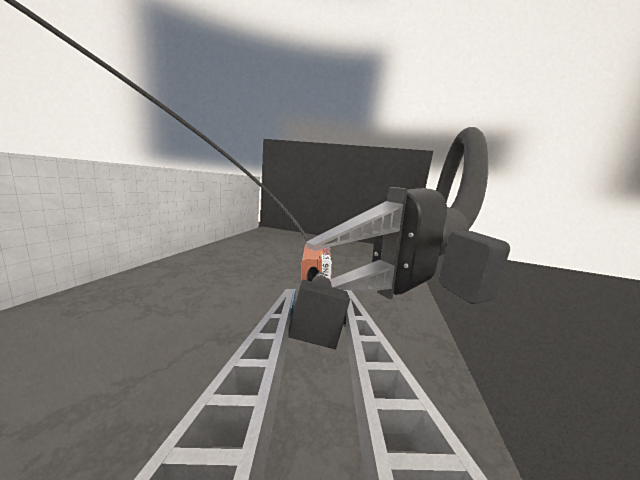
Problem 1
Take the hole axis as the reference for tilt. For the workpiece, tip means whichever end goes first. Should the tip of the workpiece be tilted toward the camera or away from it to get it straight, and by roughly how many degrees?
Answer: Toward the camera, 14°
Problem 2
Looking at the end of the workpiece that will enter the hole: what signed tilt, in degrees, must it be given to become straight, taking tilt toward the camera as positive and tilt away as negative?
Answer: 14°
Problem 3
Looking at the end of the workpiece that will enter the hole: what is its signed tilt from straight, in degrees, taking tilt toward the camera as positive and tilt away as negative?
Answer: -14°
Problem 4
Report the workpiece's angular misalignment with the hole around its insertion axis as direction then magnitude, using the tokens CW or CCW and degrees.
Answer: CW 14
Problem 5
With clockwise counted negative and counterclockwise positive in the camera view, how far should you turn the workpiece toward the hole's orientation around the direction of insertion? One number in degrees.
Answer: +14°
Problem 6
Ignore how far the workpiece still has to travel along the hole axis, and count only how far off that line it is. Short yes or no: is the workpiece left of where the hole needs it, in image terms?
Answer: No
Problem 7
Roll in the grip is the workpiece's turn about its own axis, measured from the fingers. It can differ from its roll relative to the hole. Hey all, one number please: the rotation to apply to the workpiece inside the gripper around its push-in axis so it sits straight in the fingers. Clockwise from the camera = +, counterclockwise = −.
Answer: -14°
